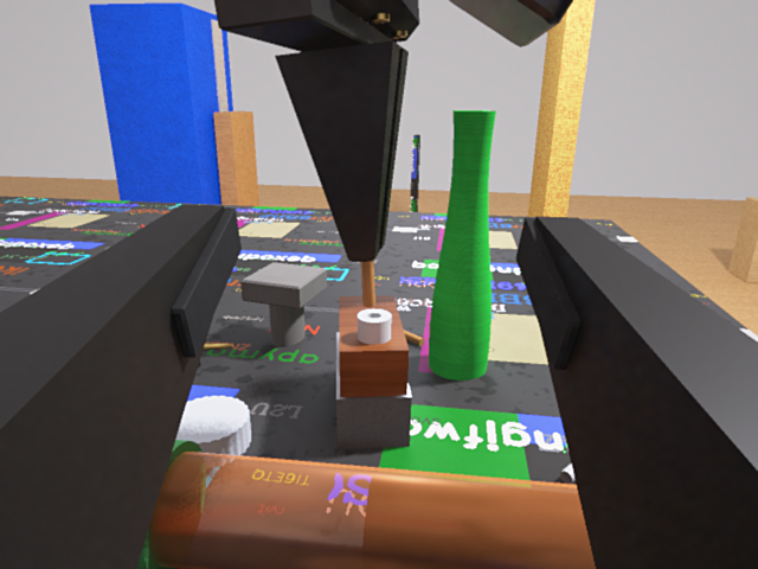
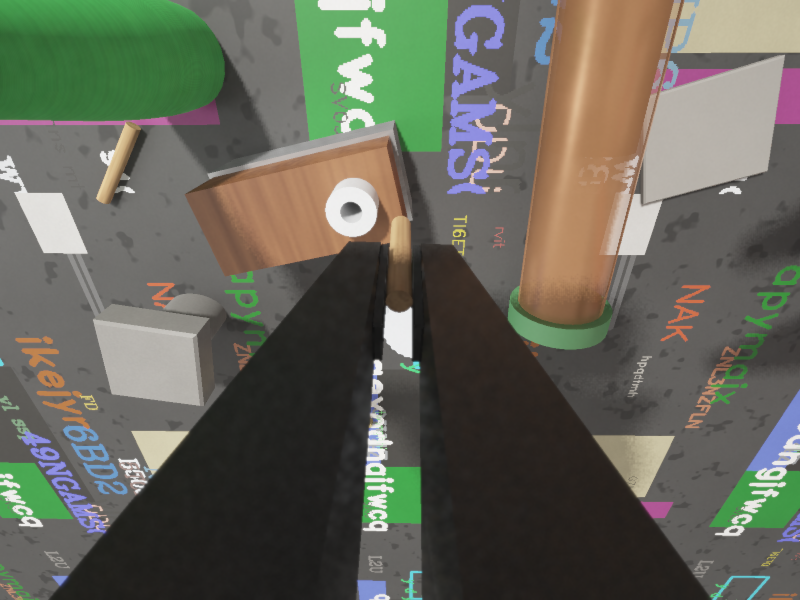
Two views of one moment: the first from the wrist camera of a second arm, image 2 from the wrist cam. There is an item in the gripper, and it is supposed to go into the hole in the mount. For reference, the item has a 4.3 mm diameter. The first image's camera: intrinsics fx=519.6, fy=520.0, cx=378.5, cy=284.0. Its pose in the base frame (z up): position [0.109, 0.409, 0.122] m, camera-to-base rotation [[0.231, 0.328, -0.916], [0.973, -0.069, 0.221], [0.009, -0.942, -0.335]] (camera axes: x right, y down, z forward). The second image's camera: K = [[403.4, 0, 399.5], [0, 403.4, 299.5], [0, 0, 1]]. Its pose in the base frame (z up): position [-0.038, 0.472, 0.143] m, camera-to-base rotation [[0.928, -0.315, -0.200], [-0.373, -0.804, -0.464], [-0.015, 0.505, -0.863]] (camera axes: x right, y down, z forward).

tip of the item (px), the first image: (369, 305)
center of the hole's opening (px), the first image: (374, 315)
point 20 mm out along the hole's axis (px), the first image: (374, 263)
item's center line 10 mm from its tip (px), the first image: (367, 276)
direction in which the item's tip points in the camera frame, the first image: [0.04, 0.94, 0.33]
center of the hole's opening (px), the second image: (351, 212)
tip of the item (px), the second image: (401, 224)
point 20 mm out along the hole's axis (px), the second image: (339, 244)
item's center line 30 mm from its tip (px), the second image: (399, 298)
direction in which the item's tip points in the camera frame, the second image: [0.01, -0.55, 0.84]
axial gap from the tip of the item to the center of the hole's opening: 9.0 mm
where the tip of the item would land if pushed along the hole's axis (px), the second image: (401, 212)
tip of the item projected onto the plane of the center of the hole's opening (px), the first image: (369, 329)
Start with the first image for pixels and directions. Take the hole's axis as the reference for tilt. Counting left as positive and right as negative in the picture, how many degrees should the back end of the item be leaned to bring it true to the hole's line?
-3°
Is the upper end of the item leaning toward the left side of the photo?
Yes
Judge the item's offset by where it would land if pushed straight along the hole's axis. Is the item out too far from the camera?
No
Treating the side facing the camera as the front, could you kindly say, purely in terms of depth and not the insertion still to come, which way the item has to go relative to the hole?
Toward the back
